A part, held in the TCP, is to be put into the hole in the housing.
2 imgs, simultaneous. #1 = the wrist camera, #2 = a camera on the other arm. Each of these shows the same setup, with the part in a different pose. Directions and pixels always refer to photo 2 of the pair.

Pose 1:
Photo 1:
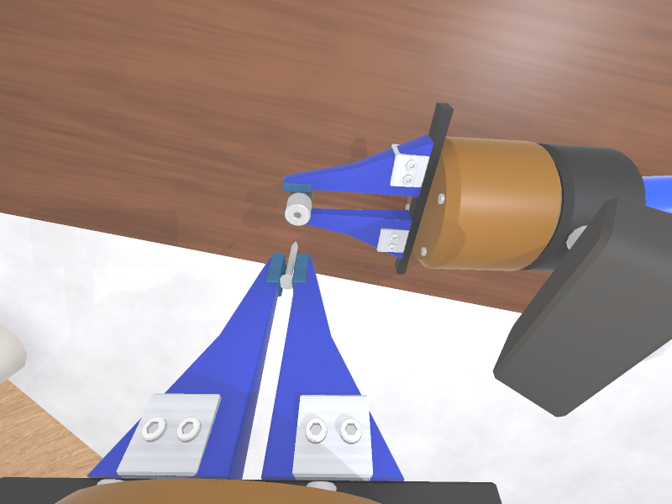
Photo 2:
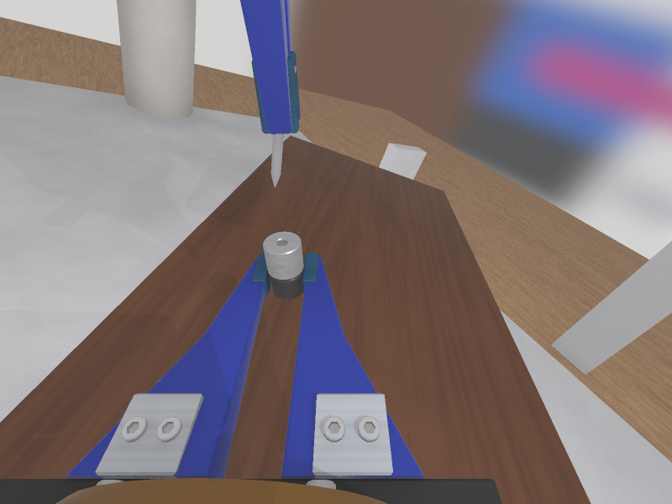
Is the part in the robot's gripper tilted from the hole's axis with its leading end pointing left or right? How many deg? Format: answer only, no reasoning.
left, 11°
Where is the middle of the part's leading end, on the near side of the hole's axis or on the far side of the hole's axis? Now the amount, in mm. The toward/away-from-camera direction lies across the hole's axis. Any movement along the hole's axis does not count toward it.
near side, 1.9 mm
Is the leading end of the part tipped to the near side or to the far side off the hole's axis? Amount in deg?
far side, 3°
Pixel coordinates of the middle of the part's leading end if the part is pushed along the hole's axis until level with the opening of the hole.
(283, 245)
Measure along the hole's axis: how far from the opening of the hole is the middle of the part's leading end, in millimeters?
22.2 mm

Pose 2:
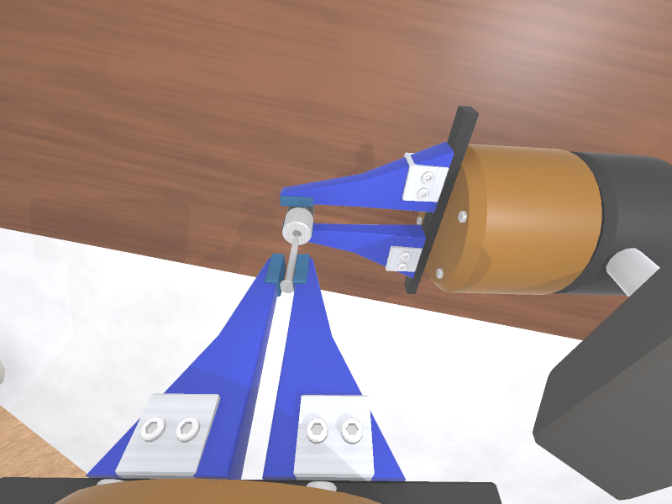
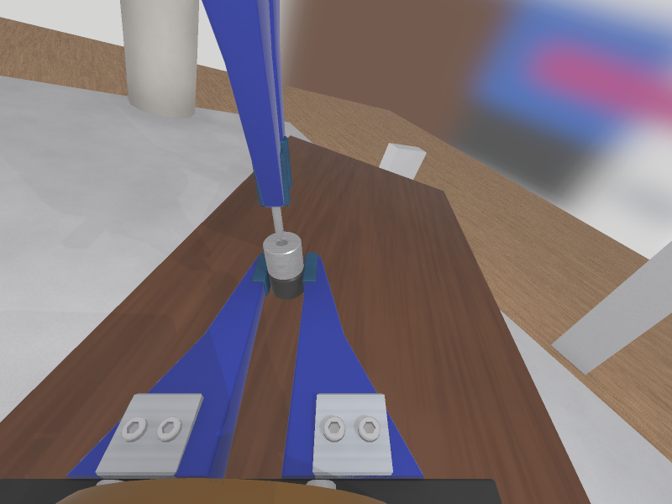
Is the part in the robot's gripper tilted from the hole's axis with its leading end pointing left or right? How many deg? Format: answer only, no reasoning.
0°
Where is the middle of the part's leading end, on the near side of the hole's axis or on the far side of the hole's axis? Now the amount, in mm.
0.0 mm
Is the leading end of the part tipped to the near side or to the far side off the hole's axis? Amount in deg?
0°
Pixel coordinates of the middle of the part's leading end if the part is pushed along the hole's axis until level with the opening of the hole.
(281, 242)
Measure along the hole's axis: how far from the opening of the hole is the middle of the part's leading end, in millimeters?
0.2 mm

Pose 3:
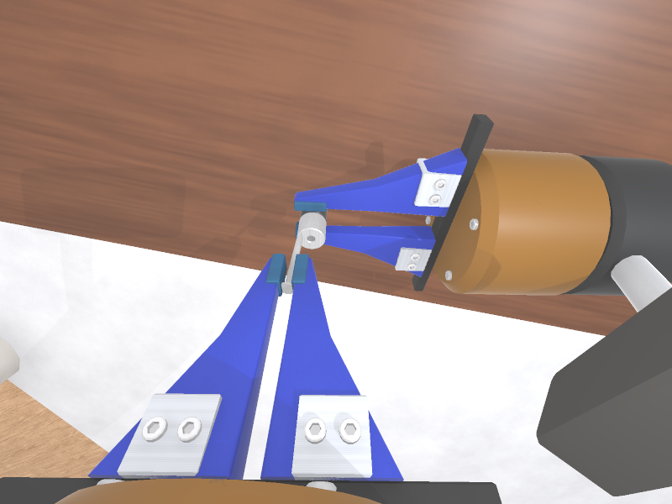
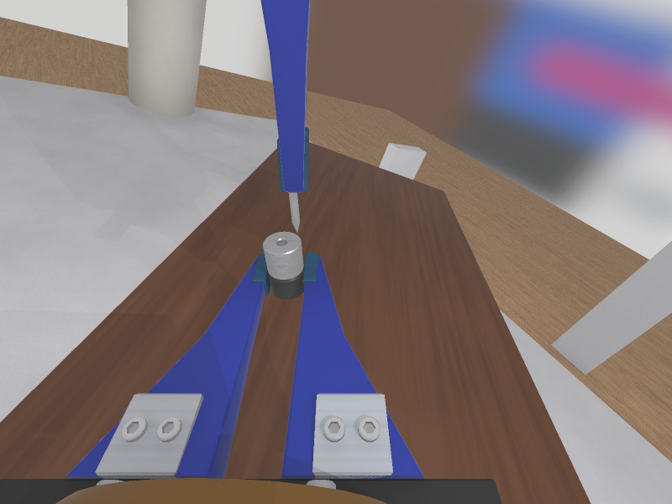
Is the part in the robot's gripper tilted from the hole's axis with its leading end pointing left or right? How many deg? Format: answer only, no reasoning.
0°
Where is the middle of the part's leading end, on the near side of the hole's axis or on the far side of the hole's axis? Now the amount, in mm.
far side, 3.3 mm
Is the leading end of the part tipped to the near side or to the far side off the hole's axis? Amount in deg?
near side, 4°
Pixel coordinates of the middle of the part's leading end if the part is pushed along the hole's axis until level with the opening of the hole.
(297, 234)
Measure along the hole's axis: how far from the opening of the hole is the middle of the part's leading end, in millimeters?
1.2 mm
